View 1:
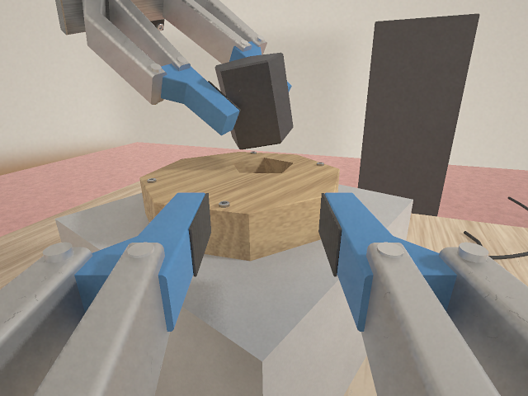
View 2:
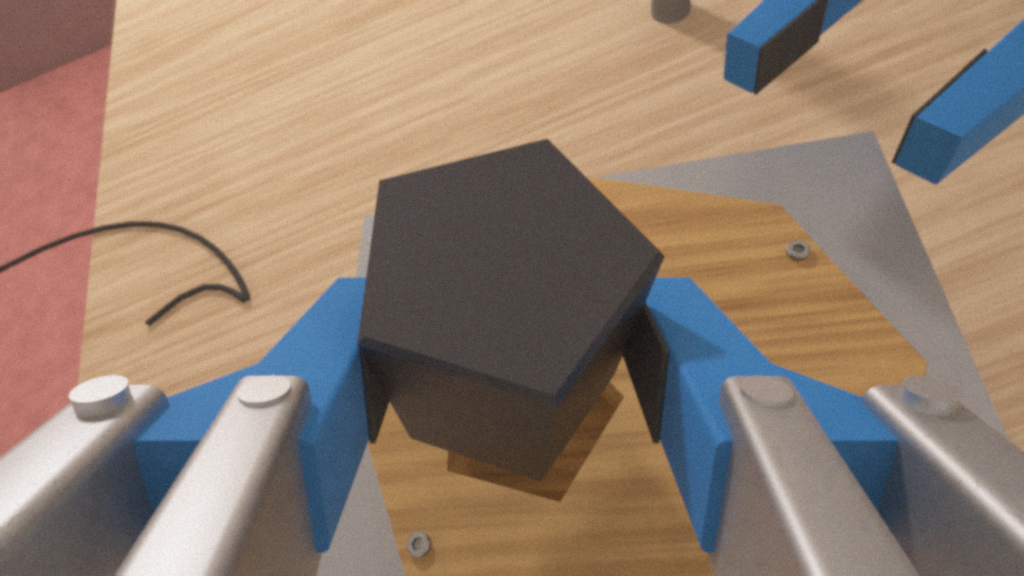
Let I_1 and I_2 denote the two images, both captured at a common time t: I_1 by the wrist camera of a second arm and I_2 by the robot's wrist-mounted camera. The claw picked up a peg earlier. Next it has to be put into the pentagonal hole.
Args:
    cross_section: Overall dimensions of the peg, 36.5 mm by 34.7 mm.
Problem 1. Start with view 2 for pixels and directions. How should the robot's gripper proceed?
Tilt the peg's back end 14° to the left, pivoting on its leading end. Then slide it straight in.
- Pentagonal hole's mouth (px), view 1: [262, 165]
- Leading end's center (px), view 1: [262, 137]
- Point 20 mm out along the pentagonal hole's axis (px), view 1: [261, 131]
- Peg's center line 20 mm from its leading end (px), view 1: [255, 101]
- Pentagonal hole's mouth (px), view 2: [525, 406]
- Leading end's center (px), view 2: [504, 375]
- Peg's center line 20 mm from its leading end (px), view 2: [503, 327]
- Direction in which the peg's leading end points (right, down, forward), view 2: [0.00, 0.48, 0.88]
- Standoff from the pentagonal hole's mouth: 16.5 mm
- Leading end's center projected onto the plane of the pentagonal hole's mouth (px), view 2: [525, 405]
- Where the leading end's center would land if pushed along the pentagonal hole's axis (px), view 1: [262, 165]
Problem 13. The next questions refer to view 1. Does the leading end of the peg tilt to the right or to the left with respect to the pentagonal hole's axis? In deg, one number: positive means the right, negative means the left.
10
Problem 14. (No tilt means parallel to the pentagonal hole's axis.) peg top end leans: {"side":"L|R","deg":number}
{"side":"L","deg":10}
